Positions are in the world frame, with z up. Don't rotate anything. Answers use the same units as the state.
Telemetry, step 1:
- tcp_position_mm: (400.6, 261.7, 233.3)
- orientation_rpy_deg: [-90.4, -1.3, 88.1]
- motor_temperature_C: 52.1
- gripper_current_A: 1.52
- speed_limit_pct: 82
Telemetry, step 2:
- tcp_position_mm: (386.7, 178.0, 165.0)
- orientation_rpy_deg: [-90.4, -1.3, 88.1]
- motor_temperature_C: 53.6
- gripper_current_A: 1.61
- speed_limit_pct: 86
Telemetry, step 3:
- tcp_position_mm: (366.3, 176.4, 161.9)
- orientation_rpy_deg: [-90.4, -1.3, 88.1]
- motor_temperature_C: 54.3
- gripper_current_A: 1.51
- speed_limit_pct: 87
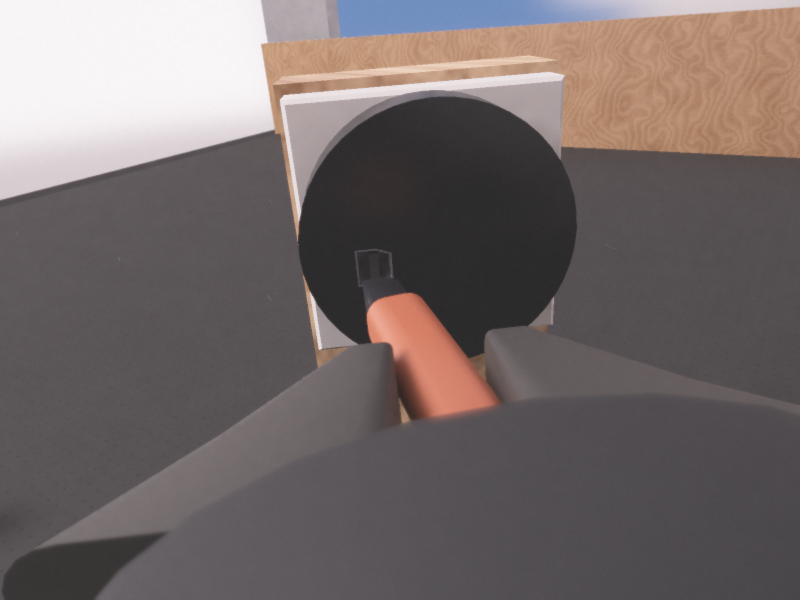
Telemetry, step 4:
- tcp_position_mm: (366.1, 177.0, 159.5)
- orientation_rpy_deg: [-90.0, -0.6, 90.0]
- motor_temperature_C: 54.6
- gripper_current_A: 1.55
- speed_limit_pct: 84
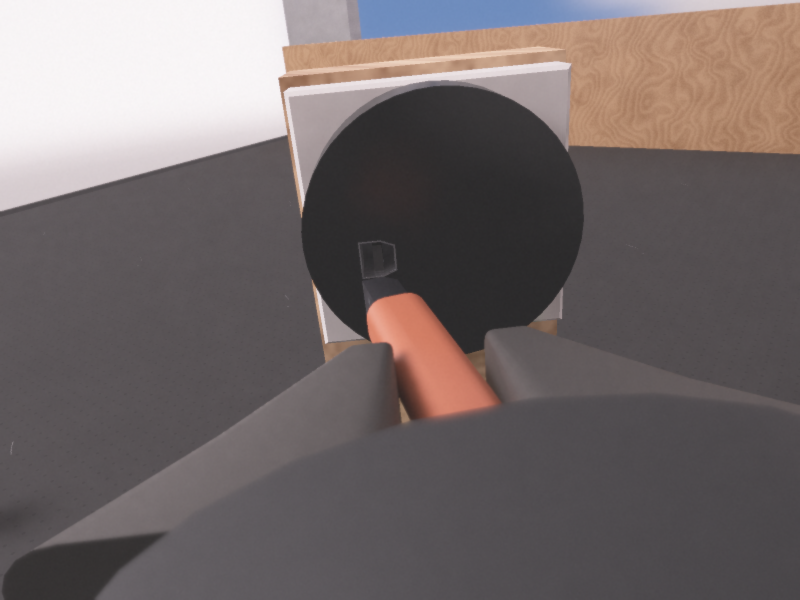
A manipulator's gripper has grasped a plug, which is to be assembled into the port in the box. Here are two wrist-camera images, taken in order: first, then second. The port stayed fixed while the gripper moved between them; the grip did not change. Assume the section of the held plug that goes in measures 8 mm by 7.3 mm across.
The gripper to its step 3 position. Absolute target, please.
(366.3, 176.4, 161.9)
